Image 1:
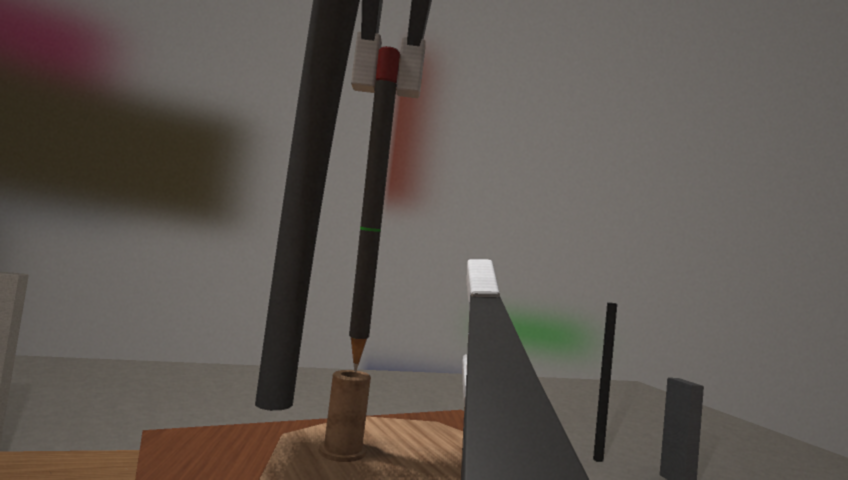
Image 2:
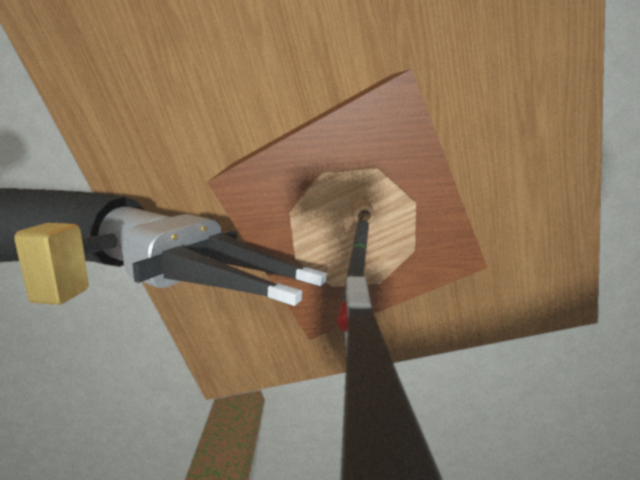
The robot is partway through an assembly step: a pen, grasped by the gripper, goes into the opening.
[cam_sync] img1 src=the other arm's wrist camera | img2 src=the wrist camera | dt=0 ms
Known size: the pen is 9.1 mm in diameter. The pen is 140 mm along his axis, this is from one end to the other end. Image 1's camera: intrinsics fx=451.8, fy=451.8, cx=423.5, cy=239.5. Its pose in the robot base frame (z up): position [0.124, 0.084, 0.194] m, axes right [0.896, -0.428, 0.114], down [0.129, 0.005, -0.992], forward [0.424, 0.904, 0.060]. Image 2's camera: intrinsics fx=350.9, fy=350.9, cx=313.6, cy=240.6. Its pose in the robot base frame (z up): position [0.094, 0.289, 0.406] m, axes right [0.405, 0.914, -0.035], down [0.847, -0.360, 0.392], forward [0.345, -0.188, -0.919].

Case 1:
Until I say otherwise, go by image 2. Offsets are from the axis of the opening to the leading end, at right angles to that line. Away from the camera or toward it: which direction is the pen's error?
Away from the camera.

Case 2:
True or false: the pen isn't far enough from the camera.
False

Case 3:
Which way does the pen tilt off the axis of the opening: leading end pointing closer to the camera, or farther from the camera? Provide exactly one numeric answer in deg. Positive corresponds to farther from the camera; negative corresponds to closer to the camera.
3

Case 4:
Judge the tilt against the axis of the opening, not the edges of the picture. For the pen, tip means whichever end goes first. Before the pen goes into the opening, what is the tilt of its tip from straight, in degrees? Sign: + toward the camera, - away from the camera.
-3°

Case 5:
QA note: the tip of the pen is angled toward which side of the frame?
Right

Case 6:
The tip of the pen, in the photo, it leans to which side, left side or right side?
right
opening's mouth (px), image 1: [352, 374]
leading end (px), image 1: [355, 371]
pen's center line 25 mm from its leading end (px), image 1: [361, 316]
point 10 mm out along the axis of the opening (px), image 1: [354, 351]
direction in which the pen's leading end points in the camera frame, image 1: [-0.12, 0.99, 0.08]
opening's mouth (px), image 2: [364, 215]
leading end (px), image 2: [364, 217]
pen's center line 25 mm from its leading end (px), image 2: [362, 229]
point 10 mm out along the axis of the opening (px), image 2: [365, 220]
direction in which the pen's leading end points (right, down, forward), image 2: [0.18, -0.38, 0.91]
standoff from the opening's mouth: 1 mm
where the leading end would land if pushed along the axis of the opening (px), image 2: [364, 217]
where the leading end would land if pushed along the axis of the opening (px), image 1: [354, 374]

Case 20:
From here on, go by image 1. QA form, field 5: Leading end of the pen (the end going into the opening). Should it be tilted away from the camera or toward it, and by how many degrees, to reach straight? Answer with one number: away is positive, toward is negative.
-8°
